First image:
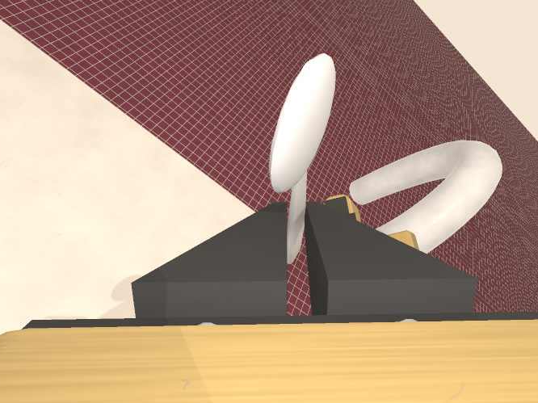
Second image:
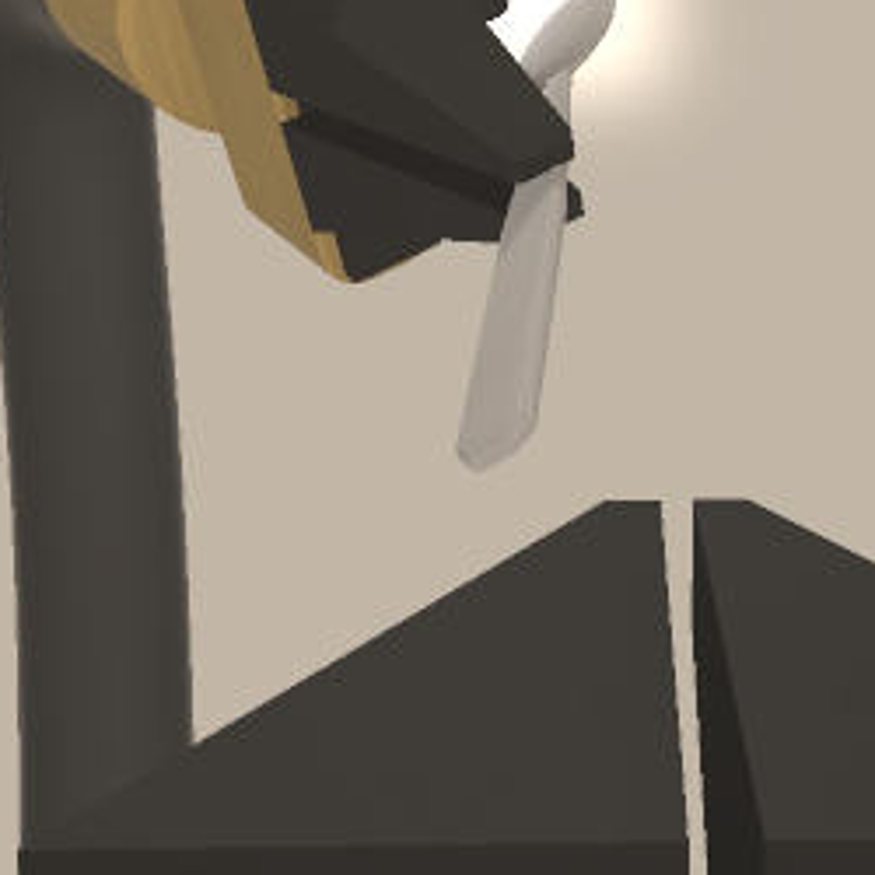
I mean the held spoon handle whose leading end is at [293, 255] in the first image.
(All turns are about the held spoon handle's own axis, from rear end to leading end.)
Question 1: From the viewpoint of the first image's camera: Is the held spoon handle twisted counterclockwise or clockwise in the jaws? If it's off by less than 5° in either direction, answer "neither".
Clockwise

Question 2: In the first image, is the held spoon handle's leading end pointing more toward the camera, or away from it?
Away
